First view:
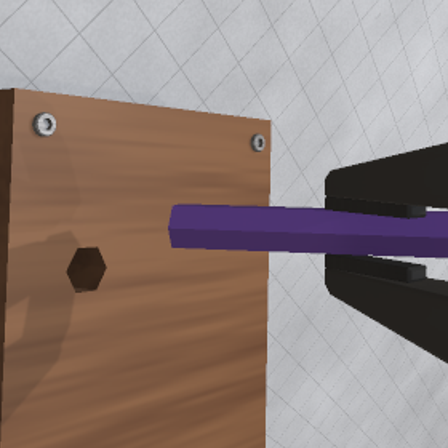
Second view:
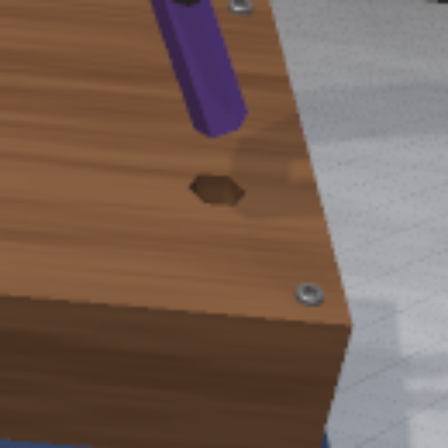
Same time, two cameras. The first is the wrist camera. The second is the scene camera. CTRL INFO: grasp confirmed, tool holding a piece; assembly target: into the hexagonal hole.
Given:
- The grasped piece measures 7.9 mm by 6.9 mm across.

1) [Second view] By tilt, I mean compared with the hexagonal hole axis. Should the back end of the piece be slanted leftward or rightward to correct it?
It should be slanted rightward.
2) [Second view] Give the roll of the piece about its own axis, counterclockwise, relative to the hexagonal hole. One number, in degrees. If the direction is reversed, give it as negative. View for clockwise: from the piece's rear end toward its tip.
4
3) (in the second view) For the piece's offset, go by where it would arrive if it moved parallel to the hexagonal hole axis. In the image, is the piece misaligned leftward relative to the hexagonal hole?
Yes
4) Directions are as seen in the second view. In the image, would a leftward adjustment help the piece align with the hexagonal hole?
No
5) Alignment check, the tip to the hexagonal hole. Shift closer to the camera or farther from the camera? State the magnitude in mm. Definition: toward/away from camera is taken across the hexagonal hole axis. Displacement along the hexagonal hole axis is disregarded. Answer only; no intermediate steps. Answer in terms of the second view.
8.9 mm farther
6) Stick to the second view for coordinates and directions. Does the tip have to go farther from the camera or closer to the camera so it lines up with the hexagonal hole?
Farther
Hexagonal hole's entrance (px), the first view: (87, 269)
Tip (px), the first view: (175, 225)
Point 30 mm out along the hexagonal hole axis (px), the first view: (216, 284)
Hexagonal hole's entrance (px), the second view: (217, 190)
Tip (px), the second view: (221, 121)
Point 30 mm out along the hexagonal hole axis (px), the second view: (256, 18)
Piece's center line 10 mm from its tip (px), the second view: (202, 65)
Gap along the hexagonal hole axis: 17.5 mm
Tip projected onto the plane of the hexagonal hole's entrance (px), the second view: (198, 220)
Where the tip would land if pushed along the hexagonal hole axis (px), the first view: (105, 221)
